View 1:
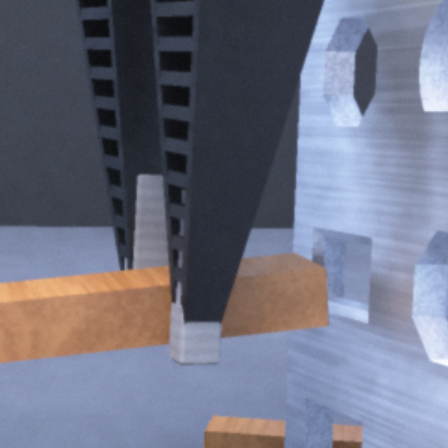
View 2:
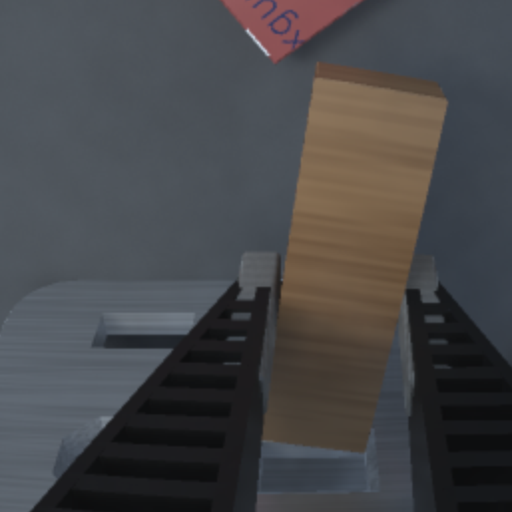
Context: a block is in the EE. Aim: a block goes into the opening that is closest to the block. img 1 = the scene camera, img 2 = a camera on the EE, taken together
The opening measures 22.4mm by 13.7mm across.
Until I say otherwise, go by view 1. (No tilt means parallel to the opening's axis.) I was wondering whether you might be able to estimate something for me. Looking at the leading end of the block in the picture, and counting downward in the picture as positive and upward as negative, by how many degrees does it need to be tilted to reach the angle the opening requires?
+6°
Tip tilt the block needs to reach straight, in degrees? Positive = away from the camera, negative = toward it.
+10°
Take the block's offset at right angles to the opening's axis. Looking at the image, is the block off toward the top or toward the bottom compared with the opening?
It's off toward the bottom of the image.
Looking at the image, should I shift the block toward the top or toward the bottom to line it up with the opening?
Shift it toward the top of the image.
